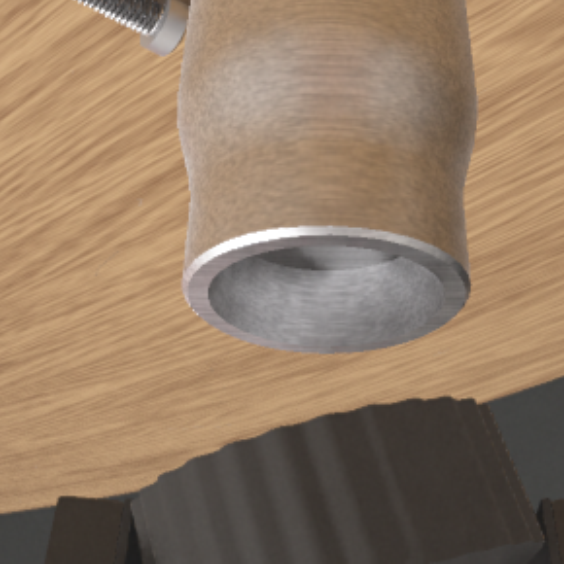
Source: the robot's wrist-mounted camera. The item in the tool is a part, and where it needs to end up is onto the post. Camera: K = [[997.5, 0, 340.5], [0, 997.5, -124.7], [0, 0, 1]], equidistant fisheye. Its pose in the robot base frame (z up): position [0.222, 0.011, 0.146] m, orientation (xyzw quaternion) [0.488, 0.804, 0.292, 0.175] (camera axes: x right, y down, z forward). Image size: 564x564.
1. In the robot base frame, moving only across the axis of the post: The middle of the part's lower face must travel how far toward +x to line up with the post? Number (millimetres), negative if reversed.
-0.6
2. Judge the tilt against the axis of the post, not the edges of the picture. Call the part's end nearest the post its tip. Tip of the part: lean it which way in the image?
Right
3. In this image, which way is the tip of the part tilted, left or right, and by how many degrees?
Left, 17 degrees
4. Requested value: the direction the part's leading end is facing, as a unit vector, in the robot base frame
[0.13, -0.26, -0.96]
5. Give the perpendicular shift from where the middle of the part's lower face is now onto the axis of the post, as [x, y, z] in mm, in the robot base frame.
[-0.6, 1.0, 0.0]
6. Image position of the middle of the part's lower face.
(315, 474)
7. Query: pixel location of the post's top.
(326, 301)
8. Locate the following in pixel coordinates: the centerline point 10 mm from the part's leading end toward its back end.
(341, 554)
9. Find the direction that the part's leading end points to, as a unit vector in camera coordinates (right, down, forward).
[-0.29, -0.62, 0.73]
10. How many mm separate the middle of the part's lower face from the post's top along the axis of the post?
22.6 mm
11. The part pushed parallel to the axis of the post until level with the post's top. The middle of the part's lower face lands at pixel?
(317, 301)
